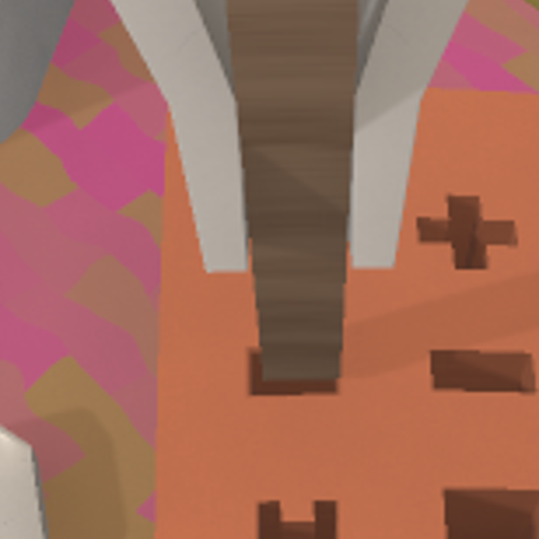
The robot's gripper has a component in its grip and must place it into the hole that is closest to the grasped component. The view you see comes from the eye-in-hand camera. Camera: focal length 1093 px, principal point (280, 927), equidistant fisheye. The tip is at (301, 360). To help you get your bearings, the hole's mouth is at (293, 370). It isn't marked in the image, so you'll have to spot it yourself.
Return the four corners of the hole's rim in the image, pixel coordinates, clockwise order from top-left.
(250, 350), (335, 347), (337, 392), (250, 394)

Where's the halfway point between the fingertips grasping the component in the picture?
(297, 221)

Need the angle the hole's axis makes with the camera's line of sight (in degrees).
31°

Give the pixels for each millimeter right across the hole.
7.1

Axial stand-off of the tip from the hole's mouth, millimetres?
3 mm

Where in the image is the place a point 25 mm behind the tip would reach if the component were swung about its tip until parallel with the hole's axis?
(299, 256)

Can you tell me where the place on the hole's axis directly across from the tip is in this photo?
(293, 360)

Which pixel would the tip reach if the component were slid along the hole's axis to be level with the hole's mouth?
(301, 370)

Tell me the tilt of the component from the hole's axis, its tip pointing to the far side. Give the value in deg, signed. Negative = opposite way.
4

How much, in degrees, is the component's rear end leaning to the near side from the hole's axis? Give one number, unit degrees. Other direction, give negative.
4

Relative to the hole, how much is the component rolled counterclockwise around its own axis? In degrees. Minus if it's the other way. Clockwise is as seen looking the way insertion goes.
0

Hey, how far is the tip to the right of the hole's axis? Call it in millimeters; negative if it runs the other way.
1
